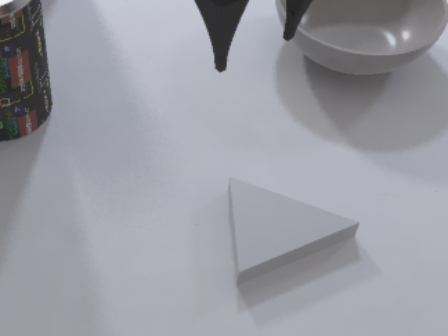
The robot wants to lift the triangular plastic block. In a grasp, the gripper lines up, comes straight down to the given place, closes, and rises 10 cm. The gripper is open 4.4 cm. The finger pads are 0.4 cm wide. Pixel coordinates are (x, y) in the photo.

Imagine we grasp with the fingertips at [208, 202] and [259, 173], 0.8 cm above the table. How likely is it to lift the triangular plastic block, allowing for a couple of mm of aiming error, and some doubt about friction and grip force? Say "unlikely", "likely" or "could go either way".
could go either way
